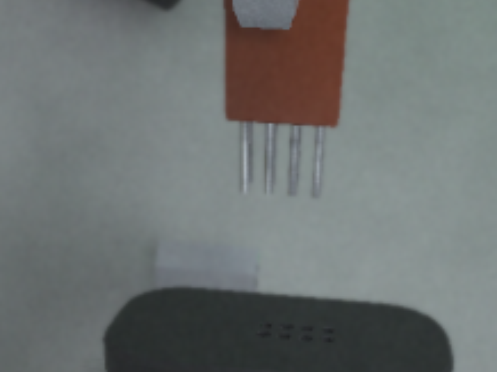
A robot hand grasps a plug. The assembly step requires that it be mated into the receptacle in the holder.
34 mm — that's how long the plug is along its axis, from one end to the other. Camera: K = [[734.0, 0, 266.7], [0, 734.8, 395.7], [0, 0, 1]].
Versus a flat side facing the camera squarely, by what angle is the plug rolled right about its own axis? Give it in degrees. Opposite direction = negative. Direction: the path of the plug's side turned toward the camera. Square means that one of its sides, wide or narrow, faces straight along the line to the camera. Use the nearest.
-5

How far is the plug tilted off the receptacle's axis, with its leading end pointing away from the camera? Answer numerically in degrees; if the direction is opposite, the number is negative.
6

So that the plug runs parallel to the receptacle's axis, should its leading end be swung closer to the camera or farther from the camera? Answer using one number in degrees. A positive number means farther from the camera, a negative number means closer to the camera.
-6

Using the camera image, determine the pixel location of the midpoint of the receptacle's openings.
(296, 331)

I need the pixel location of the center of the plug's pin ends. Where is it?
(281, 189)

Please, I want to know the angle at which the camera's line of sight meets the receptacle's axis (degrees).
63 degrees

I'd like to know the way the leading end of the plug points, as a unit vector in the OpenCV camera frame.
[-0.02, 0.79, 0.61]

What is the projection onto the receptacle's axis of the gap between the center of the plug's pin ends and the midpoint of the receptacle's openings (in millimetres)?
17 mm

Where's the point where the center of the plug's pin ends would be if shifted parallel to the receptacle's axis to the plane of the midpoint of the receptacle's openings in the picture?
(274, 332)

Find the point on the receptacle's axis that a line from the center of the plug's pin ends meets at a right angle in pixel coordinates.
(305, 189)
